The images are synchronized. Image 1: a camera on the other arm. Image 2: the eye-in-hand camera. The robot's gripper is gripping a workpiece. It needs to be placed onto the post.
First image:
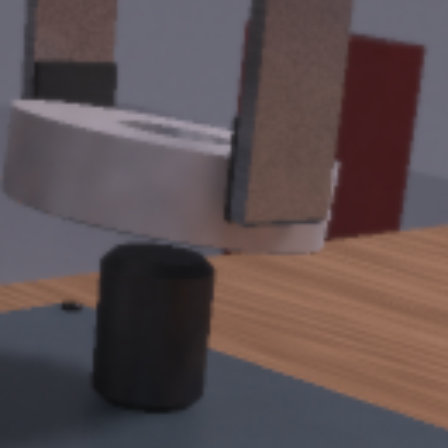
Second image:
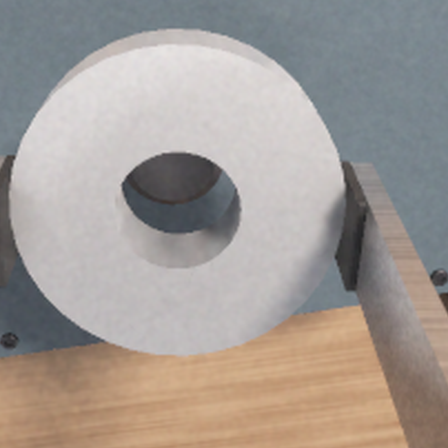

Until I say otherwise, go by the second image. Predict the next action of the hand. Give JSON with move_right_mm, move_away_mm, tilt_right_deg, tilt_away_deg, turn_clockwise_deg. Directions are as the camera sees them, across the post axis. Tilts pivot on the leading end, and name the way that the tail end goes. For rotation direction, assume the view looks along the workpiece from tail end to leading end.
{"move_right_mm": -1.3, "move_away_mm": -0.6, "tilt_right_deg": 0, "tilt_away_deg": 6, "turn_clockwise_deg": 0}

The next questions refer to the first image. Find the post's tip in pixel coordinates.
(159, 253)

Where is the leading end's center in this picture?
(163, 217)

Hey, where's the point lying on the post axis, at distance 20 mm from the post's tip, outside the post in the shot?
(168, 138)

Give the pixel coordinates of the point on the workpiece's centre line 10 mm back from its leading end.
(173, 158)

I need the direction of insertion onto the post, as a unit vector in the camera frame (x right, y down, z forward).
[-0.11, 0.92, 0.36]

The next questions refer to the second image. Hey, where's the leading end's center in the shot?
(178, 181)

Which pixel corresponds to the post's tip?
(172, 162)

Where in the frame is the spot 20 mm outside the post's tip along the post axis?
(170, 212)

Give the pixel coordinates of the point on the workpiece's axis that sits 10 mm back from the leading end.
(178, 202)

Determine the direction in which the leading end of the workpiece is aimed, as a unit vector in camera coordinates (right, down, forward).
[-0.01, -0.36, 0.93]

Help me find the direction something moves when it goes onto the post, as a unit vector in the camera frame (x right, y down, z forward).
[-0.01, -0.45, 0.89]

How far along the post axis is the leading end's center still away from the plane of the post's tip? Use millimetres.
7 mm

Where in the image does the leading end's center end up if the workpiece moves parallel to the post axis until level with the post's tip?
(178, 165)

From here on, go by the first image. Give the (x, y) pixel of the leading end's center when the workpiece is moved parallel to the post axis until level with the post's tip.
(160, 255)
